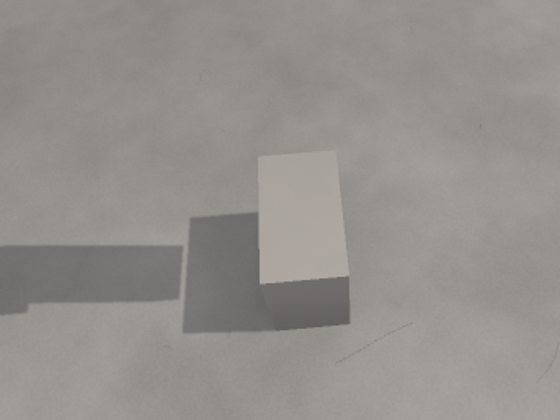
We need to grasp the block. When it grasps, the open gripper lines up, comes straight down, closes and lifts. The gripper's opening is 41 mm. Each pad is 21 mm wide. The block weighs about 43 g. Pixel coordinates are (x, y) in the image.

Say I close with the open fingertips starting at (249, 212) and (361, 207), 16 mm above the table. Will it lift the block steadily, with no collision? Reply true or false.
true
